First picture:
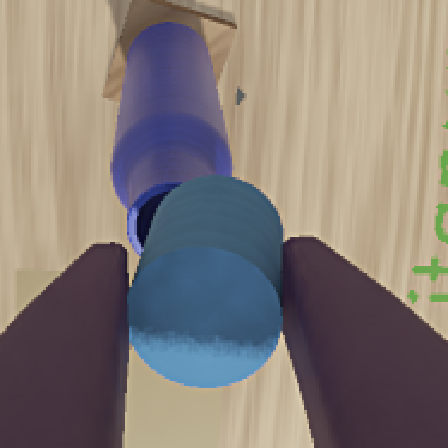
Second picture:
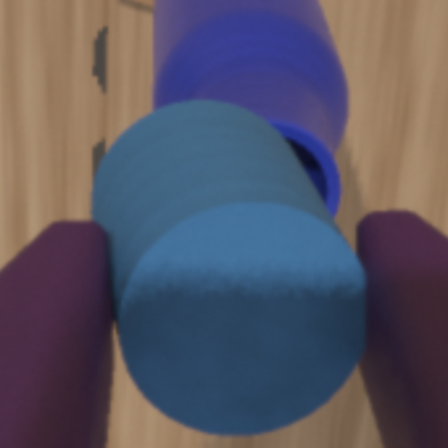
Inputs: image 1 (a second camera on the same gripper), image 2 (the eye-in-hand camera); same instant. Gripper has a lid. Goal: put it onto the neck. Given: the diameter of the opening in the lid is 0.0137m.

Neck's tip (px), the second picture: [265, 193]
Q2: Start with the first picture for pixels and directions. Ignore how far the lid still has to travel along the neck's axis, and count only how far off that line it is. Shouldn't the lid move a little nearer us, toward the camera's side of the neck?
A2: Yes
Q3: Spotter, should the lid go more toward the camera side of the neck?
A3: Yes
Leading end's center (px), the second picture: [197, 202]
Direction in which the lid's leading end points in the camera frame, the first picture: [0.07, -0.42, 0.90]
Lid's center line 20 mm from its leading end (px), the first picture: [205, 304]
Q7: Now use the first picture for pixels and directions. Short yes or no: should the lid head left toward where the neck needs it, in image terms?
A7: Yes
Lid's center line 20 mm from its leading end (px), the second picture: [237, 301]
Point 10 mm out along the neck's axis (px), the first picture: [174, 256]
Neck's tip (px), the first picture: [173, 227]
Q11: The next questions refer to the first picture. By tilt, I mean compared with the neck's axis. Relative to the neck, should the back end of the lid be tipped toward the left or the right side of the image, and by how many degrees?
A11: Toward the right side, 7 degrees
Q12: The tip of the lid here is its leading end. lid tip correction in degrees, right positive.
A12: -7
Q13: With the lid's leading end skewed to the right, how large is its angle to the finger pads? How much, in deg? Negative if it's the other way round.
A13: 7
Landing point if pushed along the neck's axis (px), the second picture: [196, 190]
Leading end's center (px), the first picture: [217, 237]
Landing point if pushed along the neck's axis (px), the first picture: [216, 229]
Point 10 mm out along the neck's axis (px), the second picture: [273, 238]
